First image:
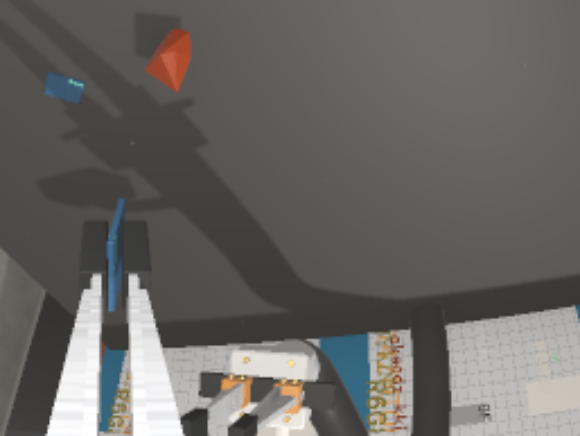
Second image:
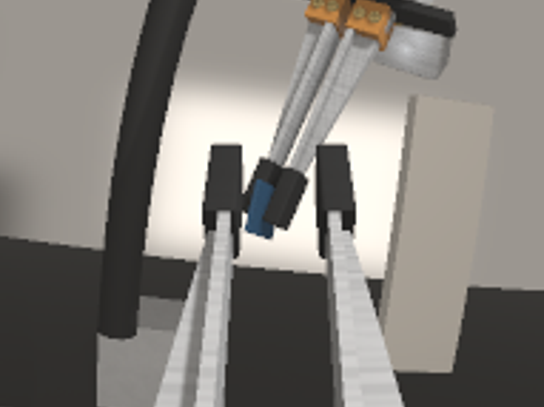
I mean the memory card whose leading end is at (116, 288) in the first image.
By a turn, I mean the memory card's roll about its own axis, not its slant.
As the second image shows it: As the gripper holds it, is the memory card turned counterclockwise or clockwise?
counterclockwise
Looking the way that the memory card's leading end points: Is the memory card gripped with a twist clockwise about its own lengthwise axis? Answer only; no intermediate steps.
yes
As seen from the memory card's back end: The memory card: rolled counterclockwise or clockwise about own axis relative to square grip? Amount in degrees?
10 deg clockwise
